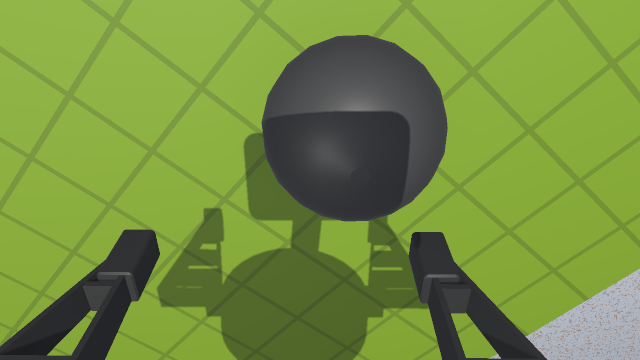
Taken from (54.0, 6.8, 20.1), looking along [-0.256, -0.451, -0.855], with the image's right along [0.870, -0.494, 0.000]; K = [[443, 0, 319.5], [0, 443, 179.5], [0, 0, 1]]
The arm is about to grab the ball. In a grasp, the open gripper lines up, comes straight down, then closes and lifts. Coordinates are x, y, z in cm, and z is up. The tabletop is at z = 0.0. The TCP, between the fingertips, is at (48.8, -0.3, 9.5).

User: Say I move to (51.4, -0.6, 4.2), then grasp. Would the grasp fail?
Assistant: No.

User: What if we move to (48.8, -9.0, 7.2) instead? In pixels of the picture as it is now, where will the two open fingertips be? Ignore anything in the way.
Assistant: (305, 345) and (480, 346)

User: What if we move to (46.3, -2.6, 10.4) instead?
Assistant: (138, 338) and (374, 340)

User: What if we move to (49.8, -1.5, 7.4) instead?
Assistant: (222, 217) and (440, 219)

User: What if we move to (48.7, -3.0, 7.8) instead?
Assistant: (221, 265) and (431, 266)

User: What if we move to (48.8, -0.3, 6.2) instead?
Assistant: (185, 185) and (394, 187)

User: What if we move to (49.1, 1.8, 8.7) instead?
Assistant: (129, 175) and (387, 177)
